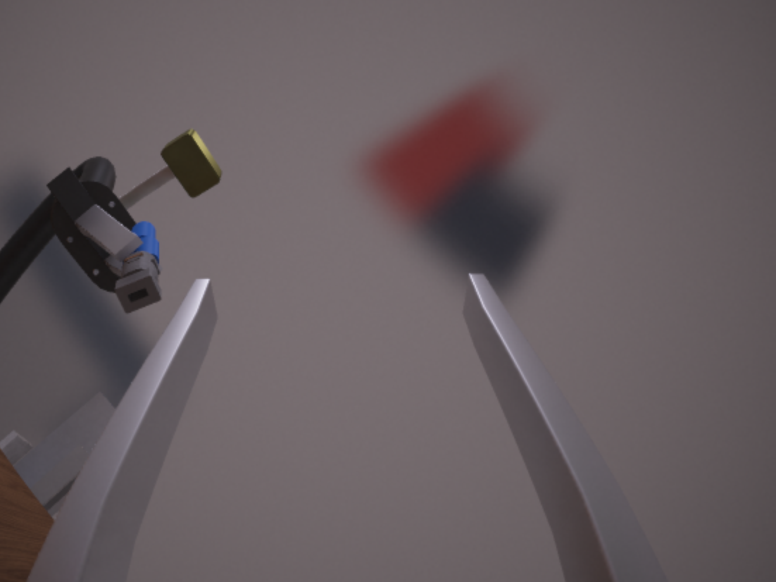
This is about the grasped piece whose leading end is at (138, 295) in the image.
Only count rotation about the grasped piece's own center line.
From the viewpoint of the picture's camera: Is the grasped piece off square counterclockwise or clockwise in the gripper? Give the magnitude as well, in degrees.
14° clockwise
